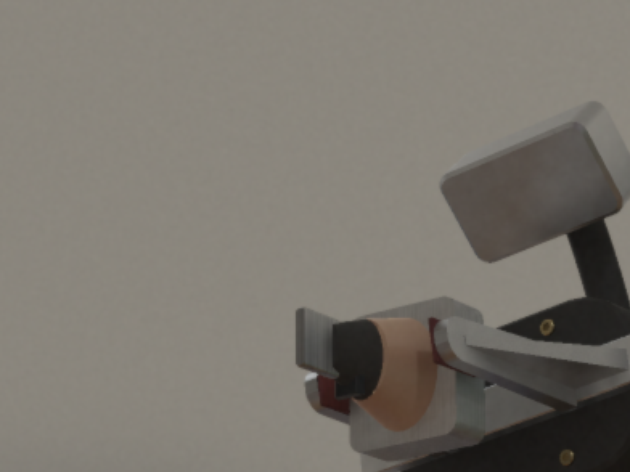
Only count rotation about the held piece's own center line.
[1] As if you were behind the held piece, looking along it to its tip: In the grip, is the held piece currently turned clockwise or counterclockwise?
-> counterclockwise
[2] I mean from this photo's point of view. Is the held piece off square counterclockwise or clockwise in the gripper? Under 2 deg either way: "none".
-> clockwise
